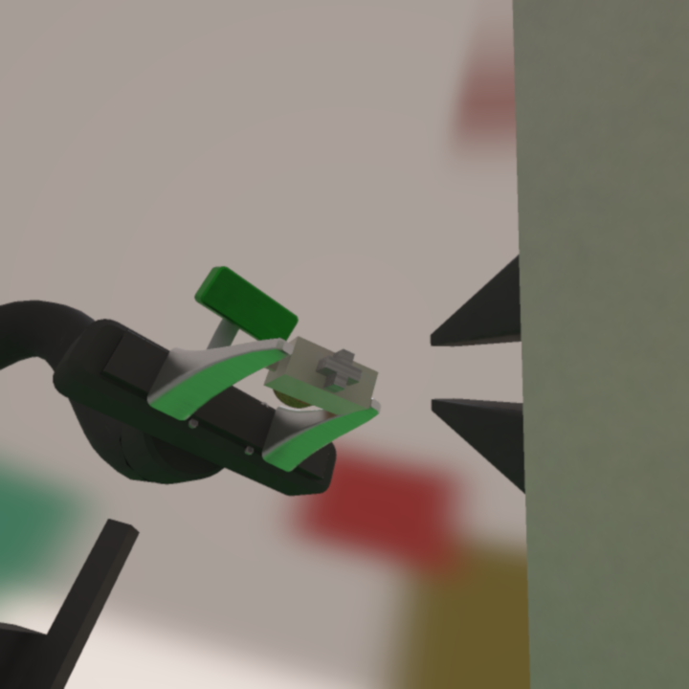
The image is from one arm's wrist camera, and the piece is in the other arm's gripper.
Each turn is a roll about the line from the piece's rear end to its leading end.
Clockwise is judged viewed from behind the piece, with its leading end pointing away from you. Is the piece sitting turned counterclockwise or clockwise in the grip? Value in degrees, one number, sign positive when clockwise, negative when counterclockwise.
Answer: 5
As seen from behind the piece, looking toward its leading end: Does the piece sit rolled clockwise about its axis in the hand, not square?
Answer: yes
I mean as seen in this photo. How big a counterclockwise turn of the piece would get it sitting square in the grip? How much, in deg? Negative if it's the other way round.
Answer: -5
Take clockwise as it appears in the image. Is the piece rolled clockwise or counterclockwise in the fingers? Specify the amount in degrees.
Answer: 5° counterclockwise
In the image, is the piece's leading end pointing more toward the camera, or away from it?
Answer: toward
